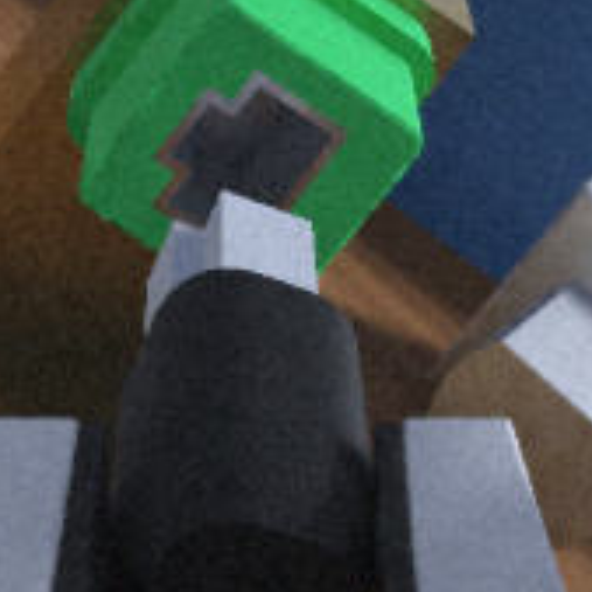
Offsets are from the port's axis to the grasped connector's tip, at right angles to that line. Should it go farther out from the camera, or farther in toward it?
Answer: Farther out from the camera, 1.0 mm.

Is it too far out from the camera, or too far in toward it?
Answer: Too far in toward the camera, 1.0 mm.

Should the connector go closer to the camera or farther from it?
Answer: Farther

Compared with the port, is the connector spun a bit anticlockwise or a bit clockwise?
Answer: anticlockwise

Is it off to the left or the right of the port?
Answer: left

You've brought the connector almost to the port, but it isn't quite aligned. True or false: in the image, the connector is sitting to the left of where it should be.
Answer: True

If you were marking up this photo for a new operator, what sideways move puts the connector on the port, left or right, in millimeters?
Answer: Right, 1.0 mm
